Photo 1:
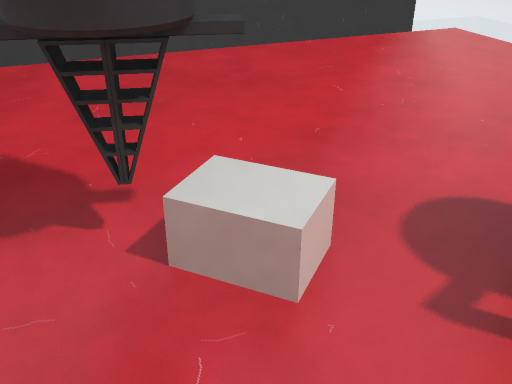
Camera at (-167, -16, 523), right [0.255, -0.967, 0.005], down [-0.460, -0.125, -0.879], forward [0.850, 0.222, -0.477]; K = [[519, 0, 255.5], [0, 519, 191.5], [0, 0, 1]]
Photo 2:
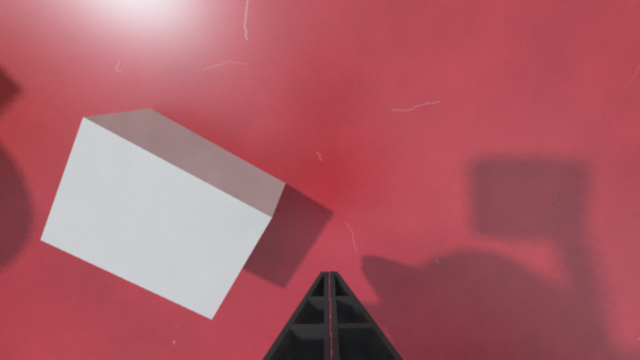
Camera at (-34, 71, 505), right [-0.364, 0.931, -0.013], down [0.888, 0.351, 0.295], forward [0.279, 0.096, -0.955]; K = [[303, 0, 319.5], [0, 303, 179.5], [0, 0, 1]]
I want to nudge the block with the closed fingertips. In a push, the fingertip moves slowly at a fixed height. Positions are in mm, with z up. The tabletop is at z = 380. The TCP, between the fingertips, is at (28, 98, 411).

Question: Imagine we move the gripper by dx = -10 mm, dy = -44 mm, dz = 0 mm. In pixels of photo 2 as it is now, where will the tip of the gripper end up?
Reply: (220, 216)

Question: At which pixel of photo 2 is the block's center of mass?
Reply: (179, 207)

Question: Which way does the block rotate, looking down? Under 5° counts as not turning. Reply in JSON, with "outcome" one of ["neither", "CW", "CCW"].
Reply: {"outcome": "CCW"}

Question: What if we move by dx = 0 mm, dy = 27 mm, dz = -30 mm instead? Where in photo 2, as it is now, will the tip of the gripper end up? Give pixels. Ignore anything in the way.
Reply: (381, 259)
